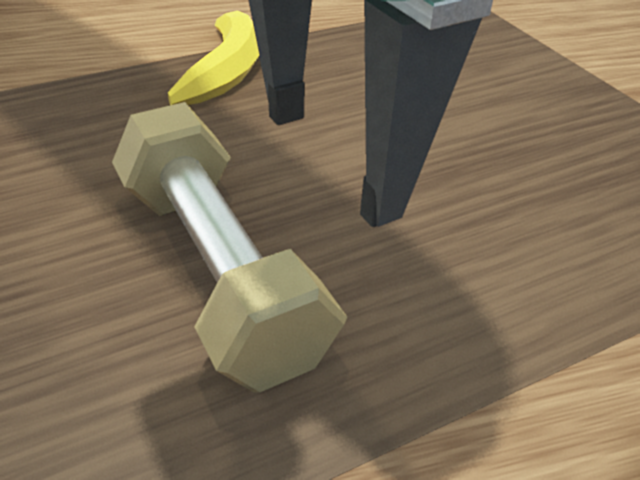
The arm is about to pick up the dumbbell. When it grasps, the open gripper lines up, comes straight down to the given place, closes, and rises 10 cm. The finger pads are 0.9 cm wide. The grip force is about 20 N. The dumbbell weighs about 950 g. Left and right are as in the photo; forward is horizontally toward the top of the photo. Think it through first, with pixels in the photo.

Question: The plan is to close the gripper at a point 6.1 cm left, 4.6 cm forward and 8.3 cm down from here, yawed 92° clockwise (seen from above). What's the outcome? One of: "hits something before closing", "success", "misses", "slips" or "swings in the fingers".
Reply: Open fingertips: (141, 258) and (251, 223)
Their height above the table: 2.2 cm
Way in: clear.
The fingers overlap it by 1.6 cm from their tips.
Width at the pads: 2.3 cm
Once gripped, the pads press on it head-on.
Weight: about 950 g
Center of mass: (215, 230), 0.1 cm horizontally from the middle of where it's gripped
The pads can hold that.
Answer: success
